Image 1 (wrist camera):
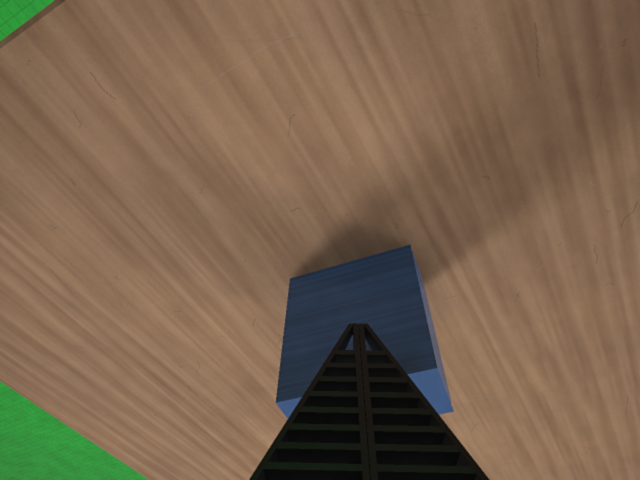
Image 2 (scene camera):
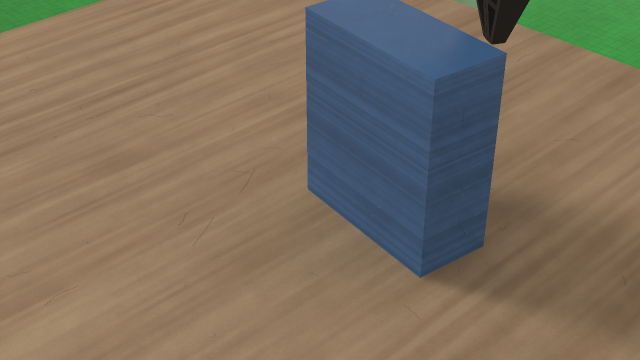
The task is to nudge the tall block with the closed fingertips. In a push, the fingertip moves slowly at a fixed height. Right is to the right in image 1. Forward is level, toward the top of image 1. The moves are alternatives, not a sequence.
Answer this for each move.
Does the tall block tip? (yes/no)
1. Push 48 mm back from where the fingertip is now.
yes
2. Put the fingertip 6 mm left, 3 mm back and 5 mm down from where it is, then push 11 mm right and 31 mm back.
yes
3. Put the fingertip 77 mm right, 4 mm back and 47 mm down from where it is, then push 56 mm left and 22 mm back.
no
